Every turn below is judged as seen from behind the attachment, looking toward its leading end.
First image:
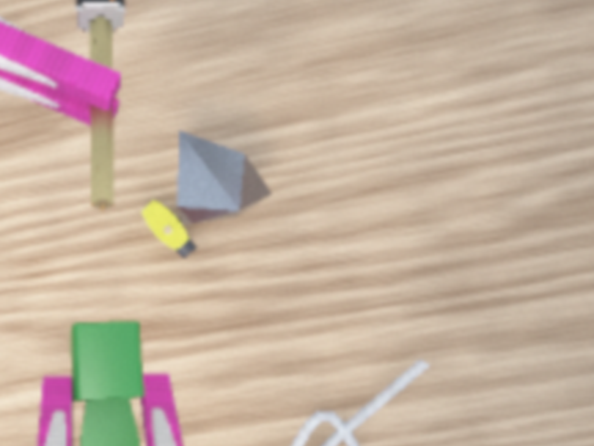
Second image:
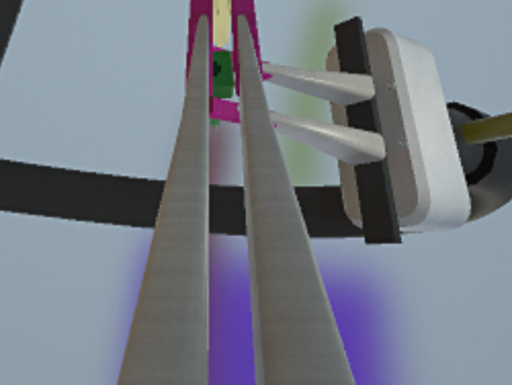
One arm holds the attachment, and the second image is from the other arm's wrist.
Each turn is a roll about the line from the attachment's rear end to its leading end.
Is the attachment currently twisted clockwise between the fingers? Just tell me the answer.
yes
